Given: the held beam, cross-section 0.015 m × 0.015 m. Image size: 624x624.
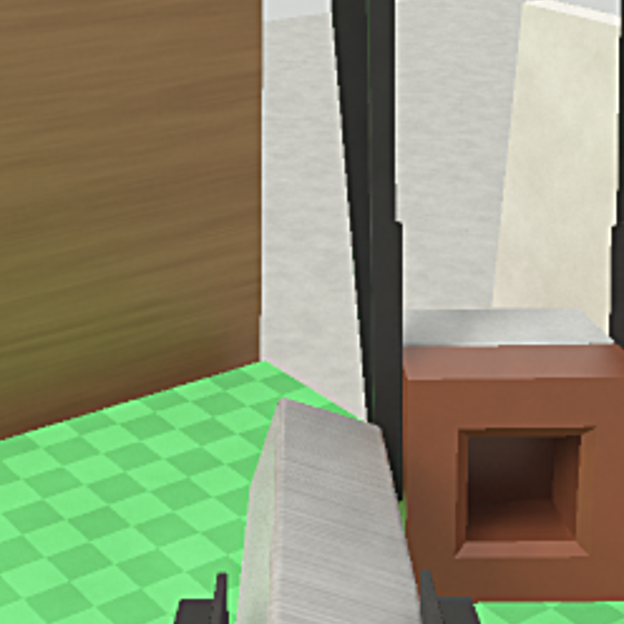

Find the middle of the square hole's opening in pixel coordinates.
(524, 493)
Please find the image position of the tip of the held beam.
(315, 461)
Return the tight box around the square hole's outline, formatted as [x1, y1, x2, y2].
[467, 439, 583, 546]
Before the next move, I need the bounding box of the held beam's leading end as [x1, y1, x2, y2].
[247, 395, 384, 526]
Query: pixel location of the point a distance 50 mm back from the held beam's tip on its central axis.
(321, 604)
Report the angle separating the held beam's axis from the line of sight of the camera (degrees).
17 deg
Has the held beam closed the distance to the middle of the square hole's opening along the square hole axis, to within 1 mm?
yes
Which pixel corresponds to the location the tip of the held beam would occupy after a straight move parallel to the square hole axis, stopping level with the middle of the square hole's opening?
(315, 461)
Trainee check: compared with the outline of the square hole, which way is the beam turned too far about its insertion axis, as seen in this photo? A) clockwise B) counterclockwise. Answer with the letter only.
A
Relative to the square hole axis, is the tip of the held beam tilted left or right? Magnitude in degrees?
0 deg
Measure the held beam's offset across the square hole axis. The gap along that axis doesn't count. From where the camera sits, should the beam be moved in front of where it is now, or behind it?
behind
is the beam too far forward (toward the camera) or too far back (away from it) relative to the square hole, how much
too far forward, 12.9 mm
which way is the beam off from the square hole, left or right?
left
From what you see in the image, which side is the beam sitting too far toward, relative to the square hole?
The left
